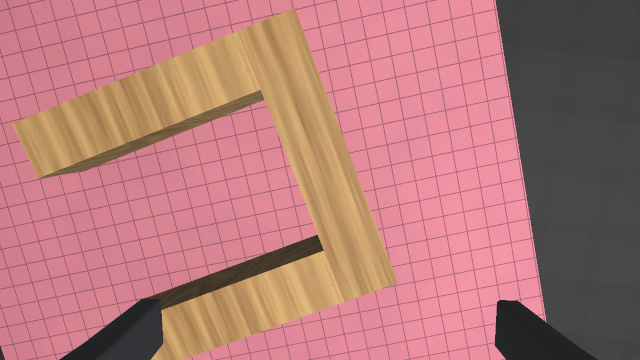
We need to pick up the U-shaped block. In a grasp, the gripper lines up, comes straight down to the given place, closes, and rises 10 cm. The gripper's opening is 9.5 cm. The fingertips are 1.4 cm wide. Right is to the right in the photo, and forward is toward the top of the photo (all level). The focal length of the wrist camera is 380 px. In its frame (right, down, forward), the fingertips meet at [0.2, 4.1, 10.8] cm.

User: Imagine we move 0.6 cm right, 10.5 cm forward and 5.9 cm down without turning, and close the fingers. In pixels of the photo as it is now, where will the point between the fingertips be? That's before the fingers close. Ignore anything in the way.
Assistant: [343, 5]

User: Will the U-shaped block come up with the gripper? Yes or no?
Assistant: No

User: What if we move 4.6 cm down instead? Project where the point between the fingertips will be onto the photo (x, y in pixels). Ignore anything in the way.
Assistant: [327, 266]

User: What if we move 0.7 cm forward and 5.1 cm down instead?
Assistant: [327, 246]

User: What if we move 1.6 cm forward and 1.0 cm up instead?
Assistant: [327, 282]

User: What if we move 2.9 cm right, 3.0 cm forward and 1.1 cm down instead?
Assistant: [422, 210]

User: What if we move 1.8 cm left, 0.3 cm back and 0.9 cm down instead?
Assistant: [268, 316]
